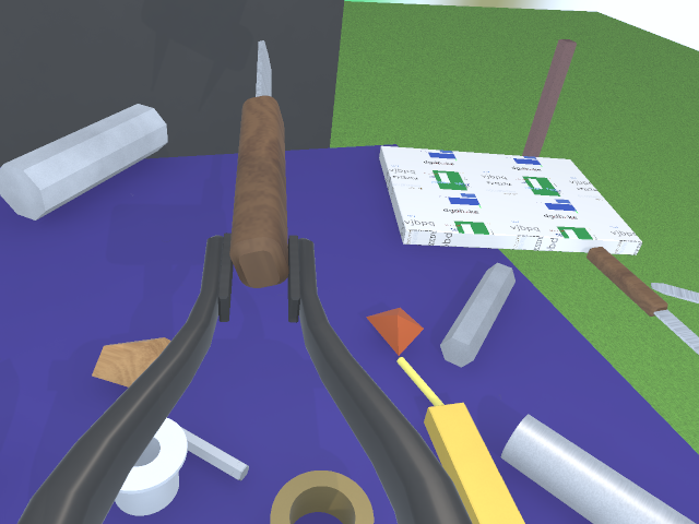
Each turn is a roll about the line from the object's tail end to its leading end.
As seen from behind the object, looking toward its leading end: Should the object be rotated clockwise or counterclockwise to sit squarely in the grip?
clockwise
